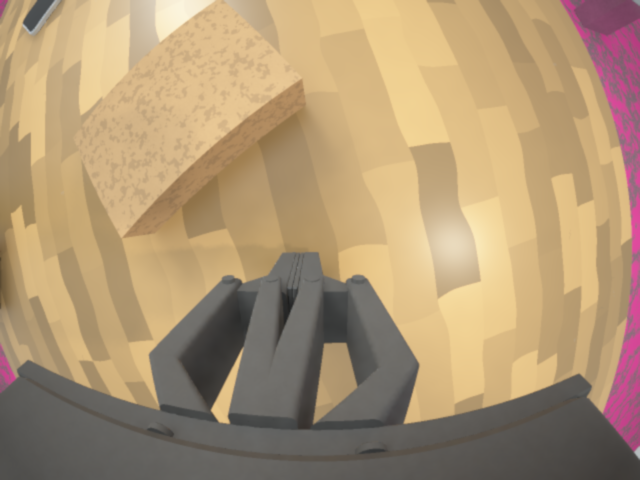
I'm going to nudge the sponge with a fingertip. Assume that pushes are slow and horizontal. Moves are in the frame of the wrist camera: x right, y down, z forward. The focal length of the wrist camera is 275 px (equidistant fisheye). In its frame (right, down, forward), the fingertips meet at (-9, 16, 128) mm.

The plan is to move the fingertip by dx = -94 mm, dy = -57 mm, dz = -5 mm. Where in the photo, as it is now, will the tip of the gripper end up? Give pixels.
(132, 164)

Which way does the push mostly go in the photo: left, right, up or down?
left

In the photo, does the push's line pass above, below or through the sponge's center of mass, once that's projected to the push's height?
Below it

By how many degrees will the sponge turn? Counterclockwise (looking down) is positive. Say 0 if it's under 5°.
-40
